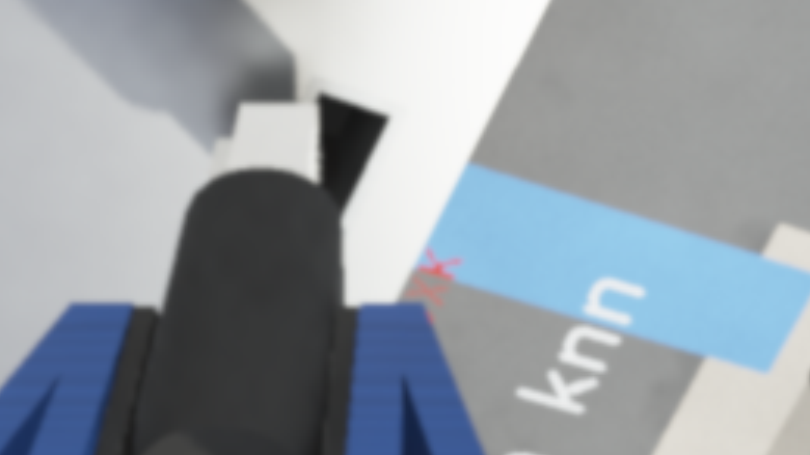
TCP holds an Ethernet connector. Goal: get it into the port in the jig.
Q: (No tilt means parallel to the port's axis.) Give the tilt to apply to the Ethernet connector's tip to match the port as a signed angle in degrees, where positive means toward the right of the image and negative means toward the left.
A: -4.3°

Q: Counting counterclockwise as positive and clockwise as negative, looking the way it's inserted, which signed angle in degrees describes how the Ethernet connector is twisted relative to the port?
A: 23.8°

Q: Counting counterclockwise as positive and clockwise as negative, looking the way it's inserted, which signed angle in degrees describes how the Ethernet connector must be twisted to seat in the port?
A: -23.8°

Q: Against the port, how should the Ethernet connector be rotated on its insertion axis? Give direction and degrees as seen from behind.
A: Clockwise 23.8°

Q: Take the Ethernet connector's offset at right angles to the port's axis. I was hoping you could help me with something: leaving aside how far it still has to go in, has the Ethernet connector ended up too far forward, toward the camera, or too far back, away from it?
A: forward

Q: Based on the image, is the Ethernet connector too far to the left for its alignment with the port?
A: Yes
